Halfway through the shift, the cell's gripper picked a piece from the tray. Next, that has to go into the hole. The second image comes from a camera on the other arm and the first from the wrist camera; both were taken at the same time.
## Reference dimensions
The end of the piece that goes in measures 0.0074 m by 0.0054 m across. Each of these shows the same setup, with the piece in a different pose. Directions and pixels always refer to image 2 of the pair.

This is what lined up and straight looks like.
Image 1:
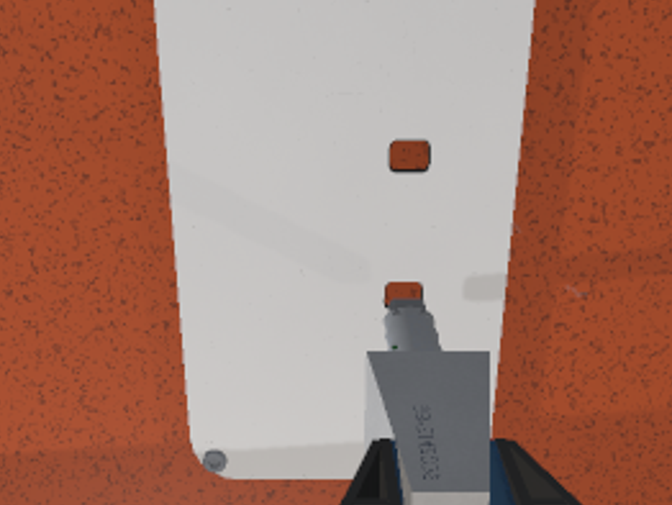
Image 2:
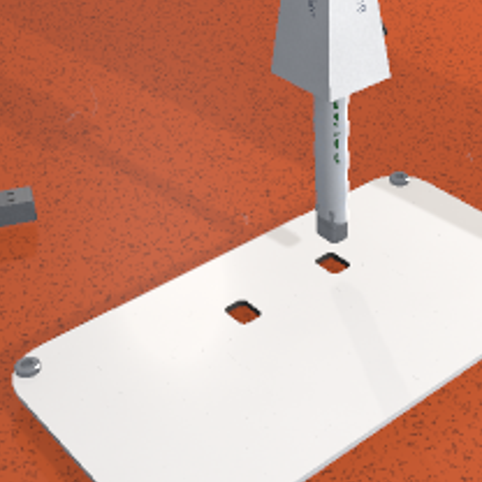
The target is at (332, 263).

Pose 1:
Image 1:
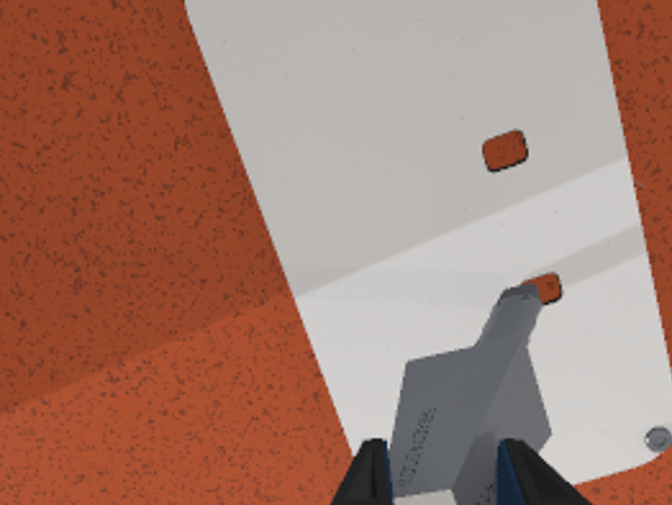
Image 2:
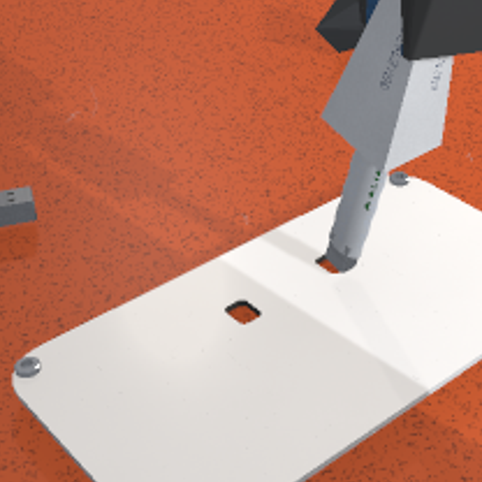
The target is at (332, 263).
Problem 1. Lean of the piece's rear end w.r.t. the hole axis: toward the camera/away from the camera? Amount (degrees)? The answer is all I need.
toward, 12 degrees
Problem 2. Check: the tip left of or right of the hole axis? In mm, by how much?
right, 1.9 mm
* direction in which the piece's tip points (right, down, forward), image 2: [-0.21, 0.67, 0.71]

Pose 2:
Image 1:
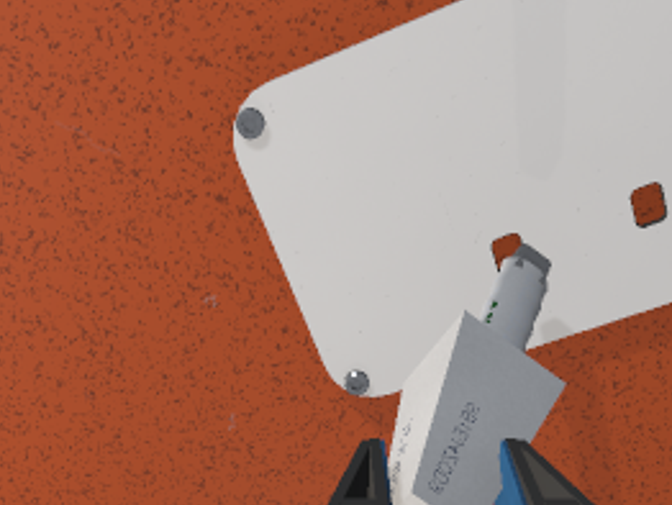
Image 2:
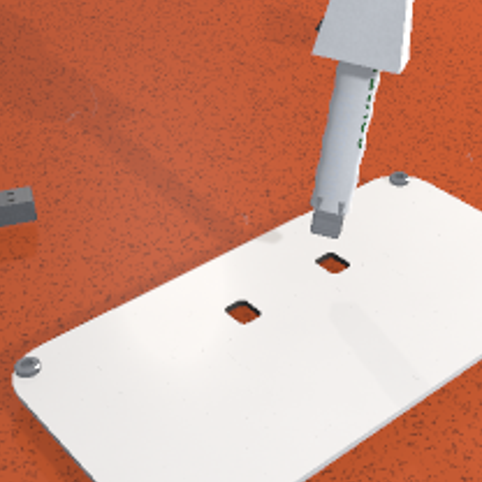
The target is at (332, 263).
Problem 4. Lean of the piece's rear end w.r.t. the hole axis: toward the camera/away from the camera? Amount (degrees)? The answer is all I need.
away, 13 degrees
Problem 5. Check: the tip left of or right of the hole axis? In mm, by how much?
left, 1.7 mm
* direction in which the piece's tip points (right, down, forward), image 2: [-0.20, 0.92, 0.34]

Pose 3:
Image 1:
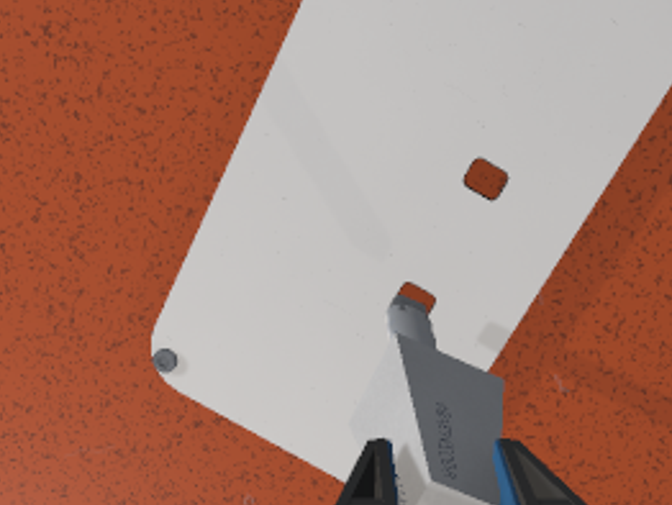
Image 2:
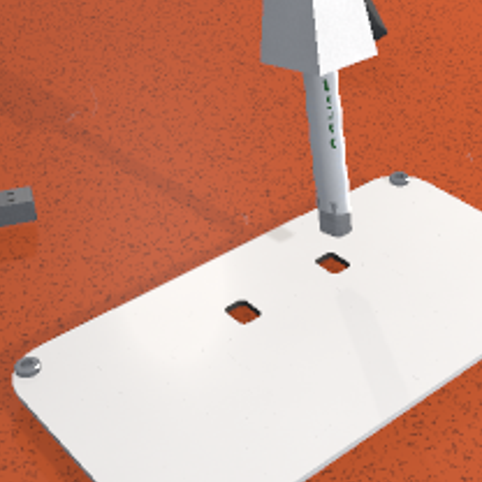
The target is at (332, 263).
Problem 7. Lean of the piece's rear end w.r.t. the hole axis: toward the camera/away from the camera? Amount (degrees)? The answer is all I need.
away, 9 degrees
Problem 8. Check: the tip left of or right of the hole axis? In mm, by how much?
right, 1.0 mm
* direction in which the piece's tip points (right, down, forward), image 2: [0.09, 0.90, 0.42]

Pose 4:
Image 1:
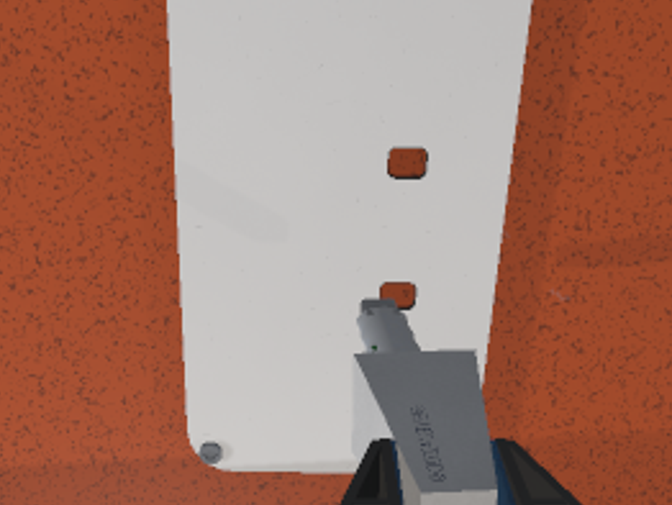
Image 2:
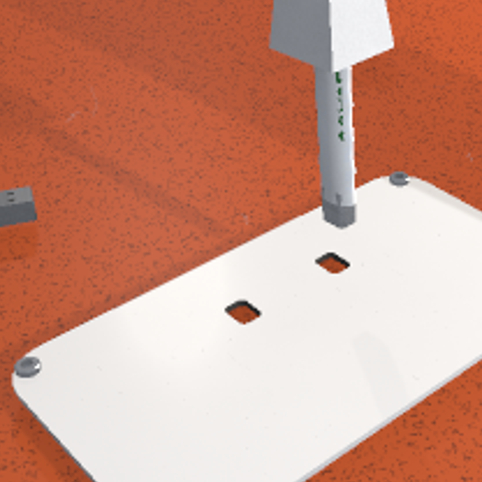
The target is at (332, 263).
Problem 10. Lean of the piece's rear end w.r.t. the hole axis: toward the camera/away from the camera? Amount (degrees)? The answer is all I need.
away, 2 degrees
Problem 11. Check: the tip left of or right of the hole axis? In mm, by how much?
right, 1.8 mm
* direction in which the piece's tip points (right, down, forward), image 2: [0.04, 0.85, 0.53]

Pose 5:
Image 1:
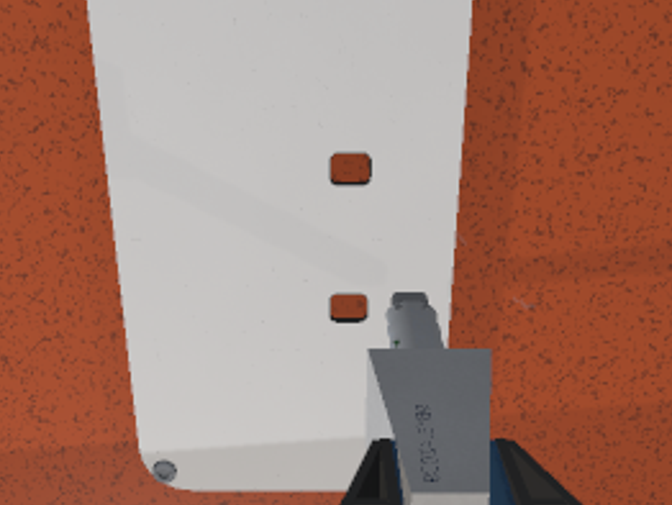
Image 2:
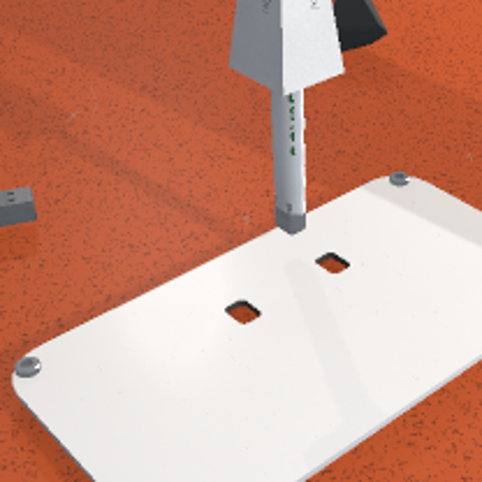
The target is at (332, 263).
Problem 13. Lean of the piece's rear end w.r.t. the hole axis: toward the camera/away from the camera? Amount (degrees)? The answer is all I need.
0 degrees
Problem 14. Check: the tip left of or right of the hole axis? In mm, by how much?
left, 10.6 mm
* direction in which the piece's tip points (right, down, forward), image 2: [-0.01, 0.83, 0.56]
